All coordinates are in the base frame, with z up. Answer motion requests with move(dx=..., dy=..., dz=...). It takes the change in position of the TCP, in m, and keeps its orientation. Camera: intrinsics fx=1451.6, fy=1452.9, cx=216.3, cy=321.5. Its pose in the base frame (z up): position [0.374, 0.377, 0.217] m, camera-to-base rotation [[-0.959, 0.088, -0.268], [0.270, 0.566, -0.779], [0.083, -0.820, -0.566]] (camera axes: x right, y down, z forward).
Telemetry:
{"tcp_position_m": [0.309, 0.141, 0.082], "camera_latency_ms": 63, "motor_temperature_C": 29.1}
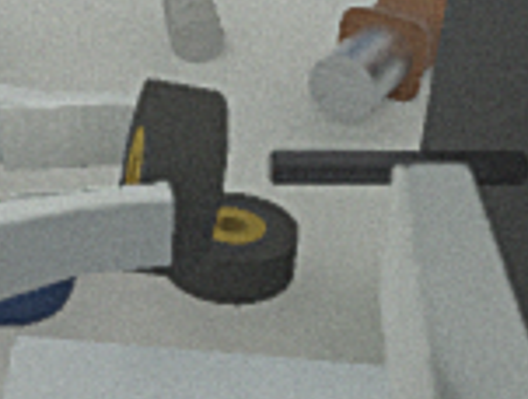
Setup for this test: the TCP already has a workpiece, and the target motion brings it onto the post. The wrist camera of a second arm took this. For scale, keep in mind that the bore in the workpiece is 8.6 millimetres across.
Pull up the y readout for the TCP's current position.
0.141 m
